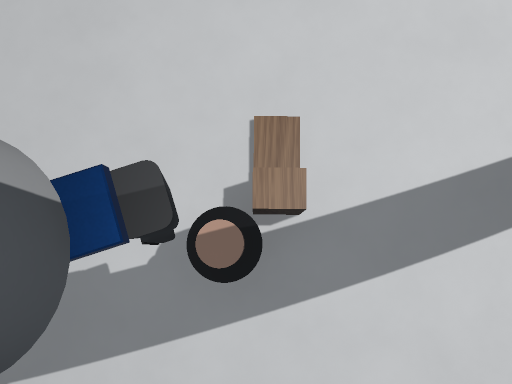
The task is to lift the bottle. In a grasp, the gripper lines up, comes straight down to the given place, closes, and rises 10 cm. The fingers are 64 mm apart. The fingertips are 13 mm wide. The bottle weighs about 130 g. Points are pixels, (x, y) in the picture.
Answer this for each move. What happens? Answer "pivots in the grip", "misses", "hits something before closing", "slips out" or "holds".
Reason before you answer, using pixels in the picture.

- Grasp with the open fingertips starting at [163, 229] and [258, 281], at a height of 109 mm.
Way in: clear.
The fingers overlap it by 5 mm from their tips.
Width at the pads: 26 mm
Once gripped, the pads press on it about 10° from head-on.
Weight: about 130 g
Center of mass: [227, 244], 8 mm horizontally from the middle of where it's gripped
The pads can hold that.
Answer: holds
